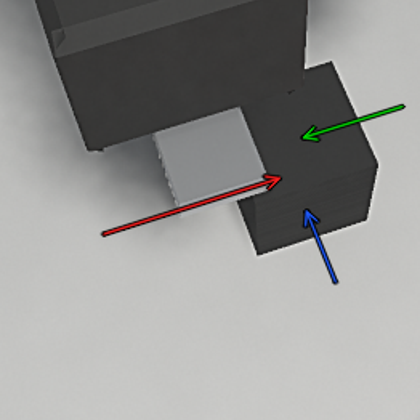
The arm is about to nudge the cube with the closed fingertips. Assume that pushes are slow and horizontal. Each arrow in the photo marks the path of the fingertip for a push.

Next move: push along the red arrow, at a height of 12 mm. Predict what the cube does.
It slides along with almost no turn.
